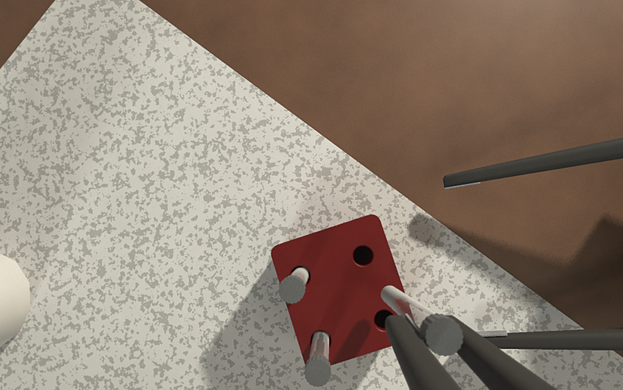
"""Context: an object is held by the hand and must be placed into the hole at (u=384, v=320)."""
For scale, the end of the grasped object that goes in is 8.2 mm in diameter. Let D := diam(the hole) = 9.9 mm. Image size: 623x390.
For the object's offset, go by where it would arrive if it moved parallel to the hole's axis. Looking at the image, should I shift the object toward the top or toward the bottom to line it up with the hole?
Shift it toward the bottom of the image.

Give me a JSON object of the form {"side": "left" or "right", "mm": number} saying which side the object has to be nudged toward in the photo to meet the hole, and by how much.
{"side": "left", "mm": 1}

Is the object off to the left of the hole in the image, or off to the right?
It's off to the right.

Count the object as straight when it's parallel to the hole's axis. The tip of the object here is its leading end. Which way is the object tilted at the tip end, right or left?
Left

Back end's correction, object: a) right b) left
b
